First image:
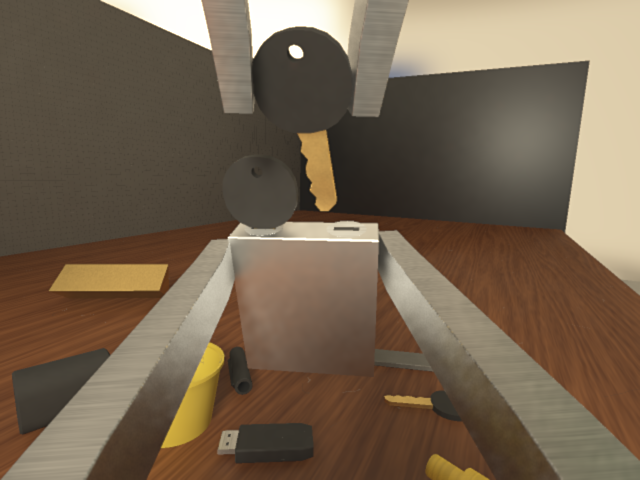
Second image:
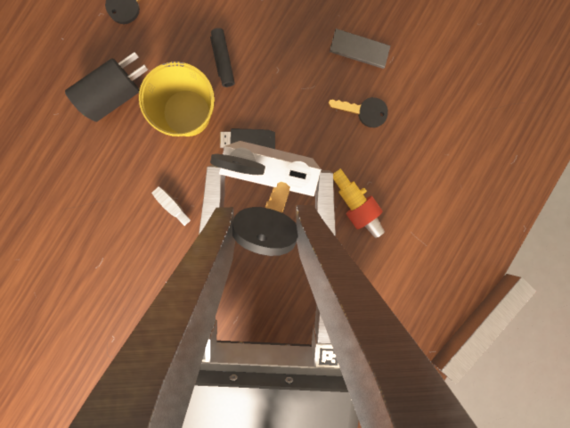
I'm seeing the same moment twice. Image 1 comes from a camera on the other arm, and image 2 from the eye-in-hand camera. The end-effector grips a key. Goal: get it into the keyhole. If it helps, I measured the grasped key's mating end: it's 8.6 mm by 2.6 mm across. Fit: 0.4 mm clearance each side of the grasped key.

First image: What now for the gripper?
Tilt the key's rear end 6.5° to the right and 17.3° further from the camera, pivoting on its tip. Shift the key 7.5 mm to the right and 4.6 mm further from the camera. Then slide it straight in.
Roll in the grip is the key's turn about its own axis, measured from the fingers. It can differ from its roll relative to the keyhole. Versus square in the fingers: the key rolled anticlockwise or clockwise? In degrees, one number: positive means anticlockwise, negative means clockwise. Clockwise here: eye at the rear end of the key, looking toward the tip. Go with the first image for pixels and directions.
-13.0
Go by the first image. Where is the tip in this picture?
[325, 208]
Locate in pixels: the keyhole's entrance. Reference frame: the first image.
[346, 228]
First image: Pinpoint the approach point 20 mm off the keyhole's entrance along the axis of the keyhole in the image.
[346, 175]
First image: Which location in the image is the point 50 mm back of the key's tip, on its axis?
[296, 55]
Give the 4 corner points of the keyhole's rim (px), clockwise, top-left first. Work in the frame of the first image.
[334, 226], [359, 227], [359, 230], [333, 230]
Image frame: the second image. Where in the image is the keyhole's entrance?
[297, 174]
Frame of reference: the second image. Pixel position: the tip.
[282, 184]
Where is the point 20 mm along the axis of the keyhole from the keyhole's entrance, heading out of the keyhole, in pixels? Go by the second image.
[299, 180]
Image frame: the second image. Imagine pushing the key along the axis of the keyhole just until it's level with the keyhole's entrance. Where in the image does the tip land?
[283, 181]
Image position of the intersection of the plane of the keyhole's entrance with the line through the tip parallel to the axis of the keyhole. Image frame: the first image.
[325, 234]
